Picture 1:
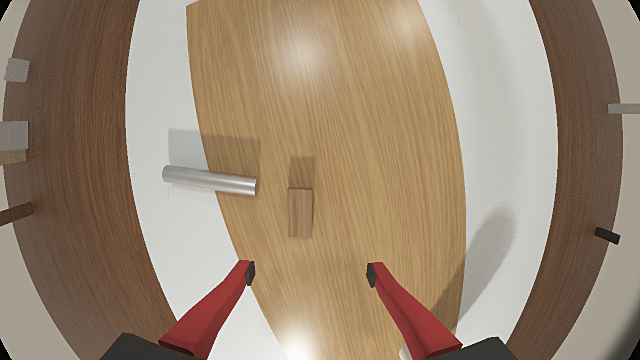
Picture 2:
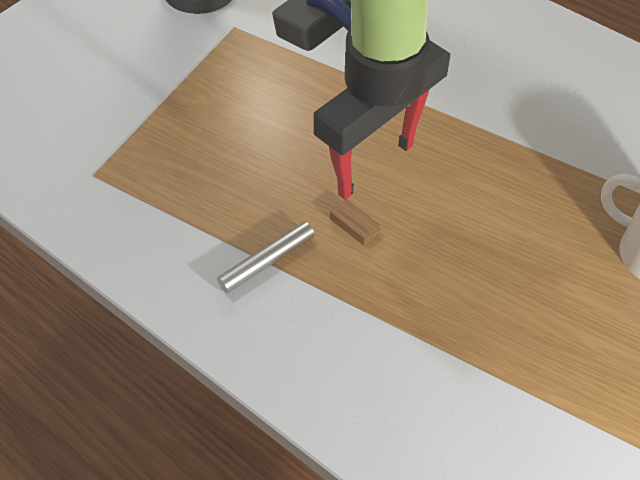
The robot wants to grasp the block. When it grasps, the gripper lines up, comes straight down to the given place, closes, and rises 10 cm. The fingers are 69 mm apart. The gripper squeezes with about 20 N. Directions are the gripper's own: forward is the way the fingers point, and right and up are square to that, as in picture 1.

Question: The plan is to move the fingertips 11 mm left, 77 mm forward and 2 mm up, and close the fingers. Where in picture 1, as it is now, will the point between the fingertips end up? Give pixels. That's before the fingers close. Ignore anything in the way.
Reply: (299, 223)

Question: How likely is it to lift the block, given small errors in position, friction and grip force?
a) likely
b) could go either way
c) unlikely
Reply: b

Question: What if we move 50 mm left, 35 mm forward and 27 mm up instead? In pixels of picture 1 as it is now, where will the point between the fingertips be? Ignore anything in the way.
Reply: (244, 208)

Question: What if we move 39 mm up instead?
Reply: (311, 209)
